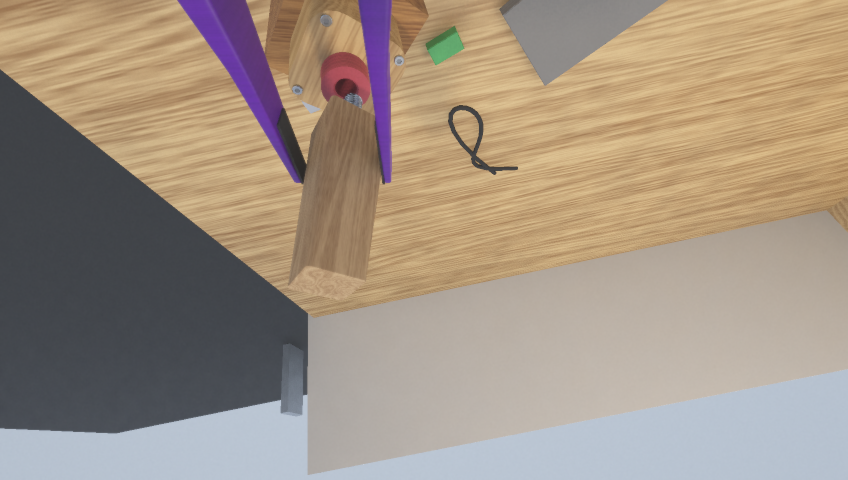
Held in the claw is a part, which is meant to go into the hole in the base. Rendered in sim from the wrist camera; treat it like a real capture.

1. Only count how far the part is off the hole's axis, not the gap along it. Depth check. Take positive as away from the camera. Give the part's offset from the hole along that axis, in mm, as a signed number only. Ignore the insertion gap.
+4.6
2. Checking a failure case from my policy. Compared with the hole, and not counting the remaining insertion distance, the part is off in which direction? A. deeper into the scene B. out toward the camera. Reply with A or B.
A
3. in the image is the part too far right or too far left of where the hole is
too far right
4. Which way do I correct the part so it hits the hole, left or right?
left
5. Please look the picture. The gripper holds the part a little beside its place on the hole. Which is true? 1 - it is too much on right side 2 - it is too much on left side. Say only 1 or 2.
1
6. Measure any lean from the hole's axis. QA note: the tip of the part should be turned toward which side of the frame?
Left
